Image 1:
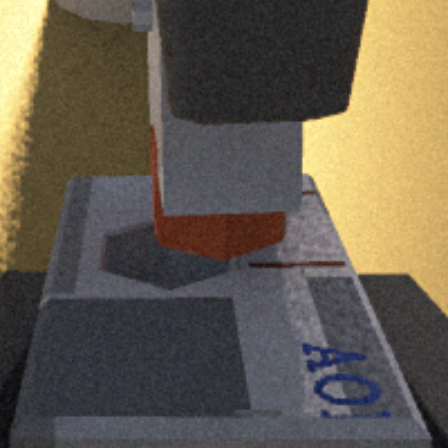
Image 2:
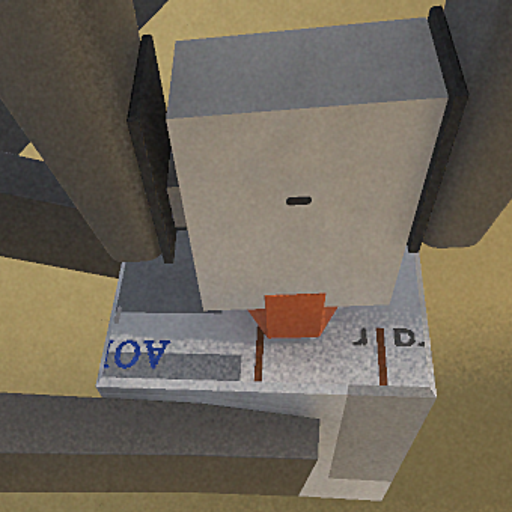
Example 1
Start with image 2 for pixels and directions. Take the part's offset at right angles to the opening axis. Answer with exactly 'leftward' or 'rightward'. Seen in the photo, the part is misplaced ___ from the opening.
rightward
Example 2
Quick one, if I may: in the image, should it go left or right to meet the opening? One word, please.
left
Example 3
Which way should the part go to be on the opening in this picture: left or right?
left
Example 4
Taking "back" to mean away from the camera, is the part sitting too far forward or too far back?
too far forward
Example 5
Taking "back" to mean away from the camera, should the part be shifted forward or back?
back
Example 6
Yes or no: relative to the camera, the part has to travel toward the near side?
No
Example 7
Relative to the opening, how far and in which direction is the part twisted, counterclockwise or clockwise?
It's twisted 3° counterclockwise.
